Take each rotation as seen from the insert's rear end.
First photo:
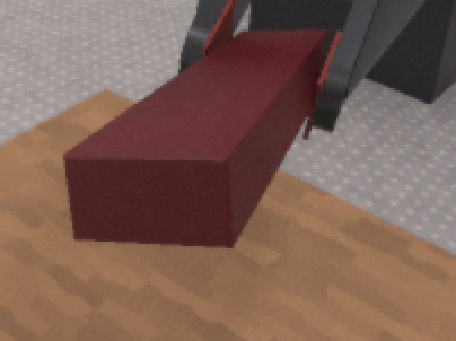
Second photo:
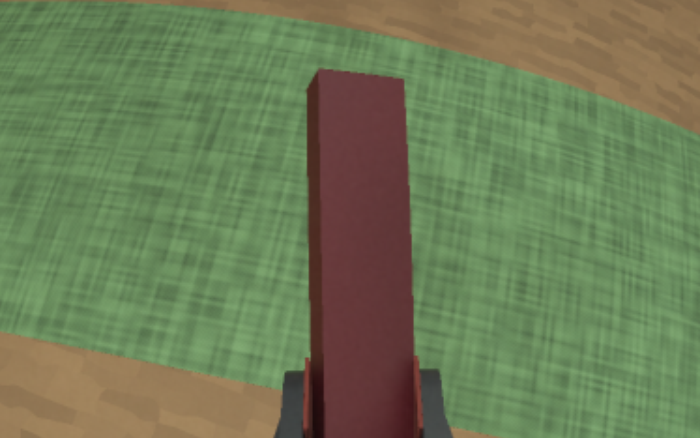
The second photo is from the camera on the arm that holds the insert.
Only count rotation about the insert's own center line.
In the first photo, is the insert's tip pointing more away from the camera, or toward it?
toward

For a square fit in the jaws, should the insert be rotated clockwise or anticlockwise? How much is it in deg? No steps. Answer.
anticlockwise, 19 degrees

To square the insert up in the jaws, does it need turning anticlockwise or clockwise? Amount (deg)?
anticlockwise, 19 degrees
